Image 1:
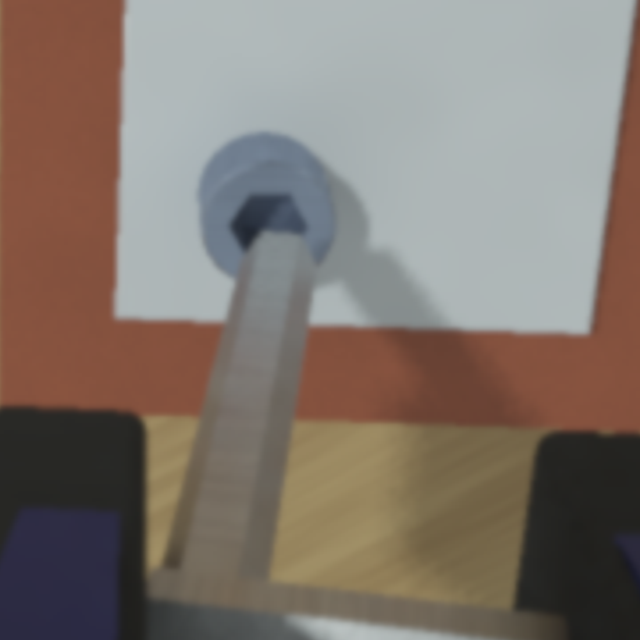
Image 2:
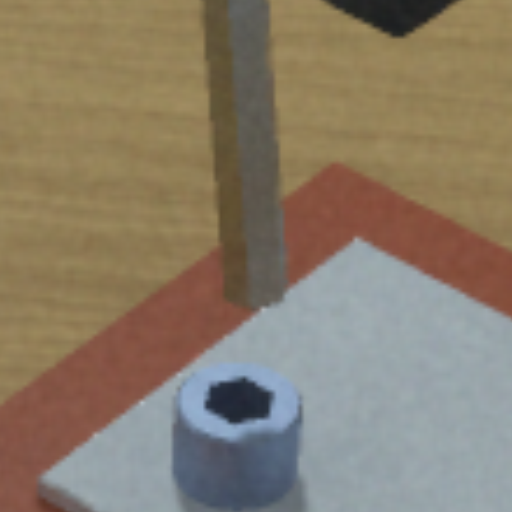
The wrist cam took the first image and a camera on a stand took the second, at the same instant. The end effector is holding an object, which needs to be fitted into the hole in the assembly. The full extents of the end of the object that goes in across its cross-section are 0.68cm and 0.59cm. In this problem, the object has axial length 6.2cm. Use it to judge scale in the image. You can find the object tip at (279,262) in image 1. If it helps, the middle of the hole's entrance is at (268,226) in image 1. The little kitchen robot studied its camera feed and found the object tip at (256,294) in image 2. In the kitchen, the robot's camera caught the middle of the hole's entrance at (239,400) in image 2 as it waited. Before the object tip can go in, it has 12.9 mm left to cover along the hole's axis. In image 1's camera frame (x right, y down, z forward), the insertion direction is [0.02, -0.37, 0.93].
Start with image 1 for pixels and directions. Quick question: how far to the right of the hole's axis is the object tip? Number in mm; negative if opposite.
0.4
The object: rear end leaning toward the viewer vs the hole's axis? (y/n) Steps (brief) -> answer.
Tip at (279,262)
50 mm back along its center line: (218,553)
If it were straight, that would be at (333,561)
The difference has a component of 21.1 px toward the viewer
At about 13.75 px/mm, that's 21.1 / 13.75 = 1.5 mm
Its rear end leans asin(1.5 / 50) = 2° that way, so its tip points away from the viewer
So: yes
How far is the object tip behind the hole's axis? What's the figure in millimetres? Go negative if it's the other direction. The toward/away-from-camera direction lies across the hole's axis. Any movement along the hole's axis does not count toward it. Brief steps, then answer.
Image 1: tip at (279,262), hole at (268,226)
Image 2: tip at (256,294), hole at (239,400)
Let g be the gap along the axis, d the offset away from image 1's camera, and s the offset to the right in image 1
s ≈ 0.4 mm
In image 1 it looks 3.3 mm out along the axis: 0.36 g + 0.93 d = 3.3
In image 2 it looks 10.7 mm out along the axis: 0.77 g - 0.59 d - 0.25 s = 10.7
Solving: g = 12.9 mm, d = -1.5 mm
So: -1.5
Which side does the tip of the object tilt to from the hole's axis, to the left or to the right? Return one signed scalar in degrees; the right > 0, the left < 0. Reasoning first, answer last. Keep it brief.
Tip at (279,262)
50 mm back along its center line: (218,553)
If it were straight, that would be at (333,561)
The difference has a component of 111.8 px to the left
At about 15.9 px/mm, that's 111.8 / 15.9 = 7.0 mm
Its rear end leans asin(7.0 / 50) = 8° that way, so its tip points to the right
So: 8
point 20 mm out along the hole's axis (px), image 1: (283,310)
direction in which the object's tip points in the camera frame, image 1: [0.16, -0.37, 0.92]
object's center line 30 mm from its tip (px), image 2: (237,35)
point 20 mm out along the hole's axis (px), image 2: (249,245)
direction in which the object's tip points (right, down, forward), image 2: [0.02, 0.84, 0.54]
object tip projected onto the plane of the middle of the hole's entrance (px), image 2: (249,393)
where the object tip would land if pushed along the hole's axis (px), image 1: (270,211)
